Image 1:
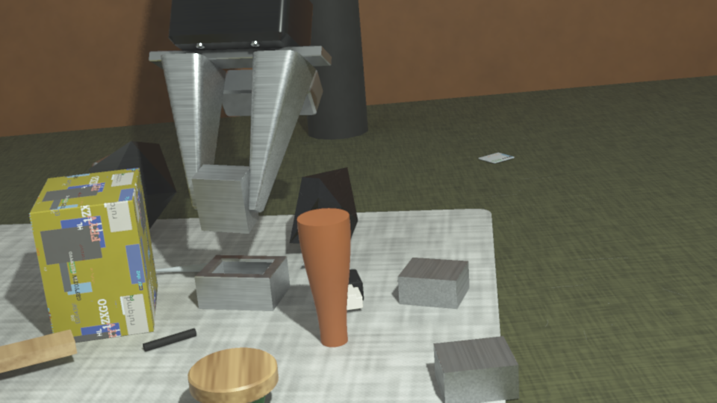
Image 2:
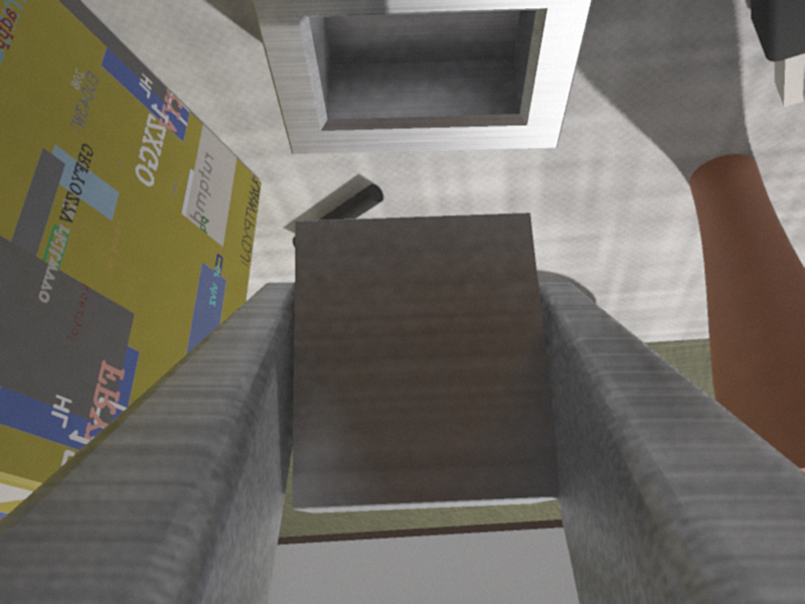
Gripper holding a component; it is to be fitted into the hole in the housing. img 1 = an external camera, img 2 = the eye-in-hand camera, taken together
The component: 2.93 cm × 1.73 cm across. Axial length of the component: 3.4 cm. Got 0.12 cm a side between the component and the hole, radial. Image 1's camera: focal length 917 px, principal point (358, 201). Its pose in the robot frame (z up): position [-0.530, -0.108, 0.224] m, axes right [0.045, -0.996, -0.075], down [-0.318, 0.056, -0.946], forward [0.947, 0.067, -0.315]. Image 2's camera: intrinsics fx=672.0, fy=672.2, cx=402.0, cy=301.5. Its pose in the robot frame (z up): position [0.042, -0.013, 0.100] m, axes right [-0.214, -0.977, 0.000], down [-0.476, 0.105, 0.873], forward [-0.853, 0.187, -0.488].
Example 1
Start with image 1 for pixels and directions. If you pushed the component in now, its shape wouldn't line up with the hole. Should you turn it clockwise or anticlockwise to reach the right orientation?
Turn it anticlockwise.
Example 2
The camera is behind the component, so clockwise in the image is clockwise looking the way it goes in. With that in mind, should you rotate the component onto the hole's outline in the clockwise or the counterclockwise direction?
Rotate it in the counterclockwise direction.
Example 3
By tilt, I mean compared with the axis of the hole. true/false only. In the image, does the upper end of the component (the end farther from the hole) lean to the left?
true
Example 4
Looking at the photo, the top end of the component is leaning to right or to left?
left
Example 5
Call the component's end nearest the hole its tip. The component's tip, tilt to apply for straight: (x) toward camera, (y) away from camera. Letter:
x
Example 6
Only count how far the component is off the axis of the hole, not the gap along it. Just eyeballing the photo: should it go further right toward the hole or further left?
It should go further right.
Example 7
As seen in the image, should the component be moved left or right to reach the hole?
Right
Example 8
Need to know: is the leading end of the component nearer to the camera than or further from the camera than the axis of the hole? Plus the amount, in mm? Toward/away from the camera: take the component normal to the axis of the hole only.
Nearer, 3.1 mm
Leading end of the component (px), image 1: (230, 224)
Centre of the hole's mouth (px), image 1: (241, 266)
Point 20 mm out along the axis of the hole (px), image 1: (237, 234)
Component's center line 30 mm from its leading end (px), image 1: (222, 179)
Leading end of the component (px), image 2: (411, 244)
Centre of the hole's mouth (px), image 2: (422, 75)
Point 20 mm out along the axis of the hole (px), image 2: (424, 179)
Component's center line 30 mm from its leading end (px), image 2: (423, 469)
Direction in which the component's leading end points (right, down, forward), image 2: [-0.04, -0.95, 0.32]
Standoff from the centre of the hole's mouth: 27.9 mm
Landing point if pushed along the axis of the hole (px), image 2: (410, 96)
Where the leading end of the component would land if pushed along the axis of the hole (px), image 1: (236, 268)
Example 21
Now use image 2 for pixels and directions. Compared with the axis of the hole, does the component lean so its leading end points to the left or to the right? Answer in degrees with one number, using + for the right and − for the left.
-2
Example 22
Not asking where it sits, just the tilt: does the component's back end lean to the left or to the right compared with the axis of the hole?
Right
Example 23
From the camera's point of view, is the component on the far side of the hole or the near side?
The far side
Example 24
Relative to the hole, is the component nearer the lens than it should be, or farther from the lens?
Farther
